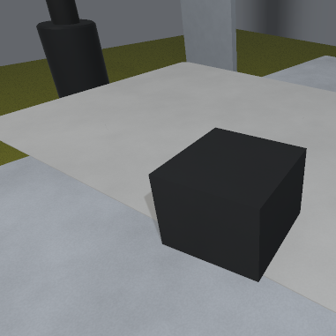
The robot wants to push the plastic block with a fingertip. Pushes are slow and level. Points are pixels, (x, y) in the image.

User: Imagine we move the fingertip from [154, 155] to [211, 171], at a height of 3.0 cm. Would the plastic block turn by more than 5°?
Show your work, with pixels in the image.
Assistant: In the image, it goes mostly right.
The center of mass is at [234, 196]. Projected to the push's height, it's at [233, 178].
The push's line passes through the center of mass.
Pushing right, through the center of mass, slides it with almost no turn.
Answer: No
